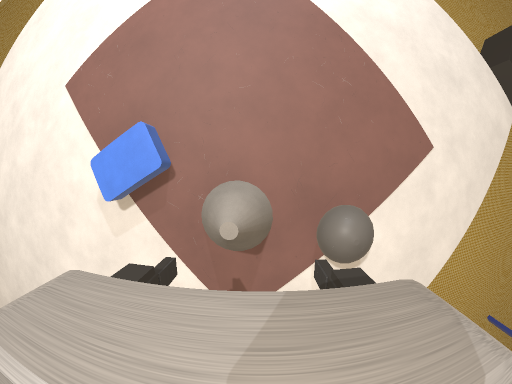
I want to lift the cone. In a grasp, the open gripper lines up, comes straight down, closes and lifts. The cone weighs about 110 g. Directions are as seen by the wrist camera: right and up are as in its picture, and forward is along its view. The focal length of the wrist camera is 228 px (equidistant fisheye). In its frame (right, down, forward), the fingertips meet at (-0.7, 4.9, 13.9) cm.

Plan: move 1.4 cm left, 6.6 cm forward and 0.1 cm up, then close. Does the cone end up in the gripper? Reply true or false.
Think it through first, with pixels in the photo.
Open fingertips: (186, 243) and (281, 245)
Their height above the table: 3.9 cm
Way in: clear.
The fingers overlap it by 1.3 cm from their tips.
They meet a corner or a slope.
That's too steep for friction to hold.
Answer: false
